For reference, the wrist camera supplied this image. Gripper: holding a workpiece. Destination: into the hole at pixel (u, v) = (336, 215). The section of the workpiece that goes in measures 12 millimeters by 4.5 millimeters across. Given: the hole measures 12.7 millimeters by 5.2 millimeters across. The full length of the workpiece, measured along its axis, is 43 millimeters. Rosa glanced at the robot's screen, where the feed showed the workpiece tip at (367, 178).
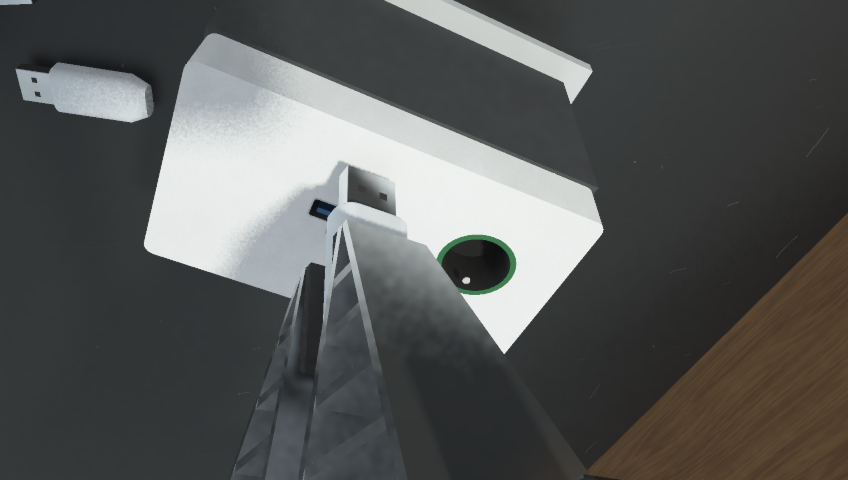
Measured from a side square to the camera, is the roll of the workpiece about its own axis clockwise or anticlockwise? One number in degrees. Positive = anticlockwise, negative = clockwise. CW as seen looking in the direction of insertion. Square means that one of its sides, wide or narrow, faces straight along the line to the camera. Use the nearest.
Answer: -29
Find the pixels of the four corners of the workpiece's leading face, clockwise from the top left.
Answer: (348, 164), (395, 181), (385, 192), (338, 176)
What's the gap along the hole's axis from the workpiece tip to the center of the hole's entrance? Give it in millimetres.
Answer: 4.2 mm
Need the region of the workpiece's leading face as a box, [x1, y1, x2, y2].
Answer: [338, 164, 395, 192]
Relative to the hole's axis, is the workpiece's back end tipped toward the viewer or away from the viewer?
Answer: away
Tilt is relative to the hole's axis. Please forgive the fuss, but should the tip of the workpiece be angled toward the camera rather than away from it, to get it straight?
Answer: No
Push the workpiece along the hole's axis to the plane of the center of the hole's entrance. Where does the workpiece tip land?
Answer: (369, 168)
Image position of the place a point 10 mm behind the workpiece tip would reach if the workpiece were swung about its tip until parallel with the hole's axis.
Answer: (363, 205)
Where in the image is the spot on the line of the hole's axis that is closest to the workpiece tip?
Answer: (334, 226)
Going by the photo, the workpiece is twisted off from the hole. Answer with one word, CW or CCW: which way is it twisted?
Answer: CW
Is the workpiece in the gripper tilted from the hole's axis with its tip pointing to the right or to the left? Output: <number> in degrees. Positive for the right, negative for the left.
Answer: -8
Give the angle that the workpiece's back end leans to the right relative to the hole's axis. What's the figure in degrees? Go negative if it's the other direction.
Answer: 8
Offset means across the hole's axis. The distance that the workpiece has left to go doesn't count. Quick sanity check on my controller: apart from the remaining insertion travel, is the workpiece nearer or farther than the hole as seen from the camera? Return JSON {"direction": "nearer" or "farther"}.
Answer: {"direction": "nearer"}
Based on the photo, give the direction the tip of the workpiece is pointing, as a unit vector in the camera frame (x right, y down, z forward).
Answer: [-0.05, -0.81, 0.58]
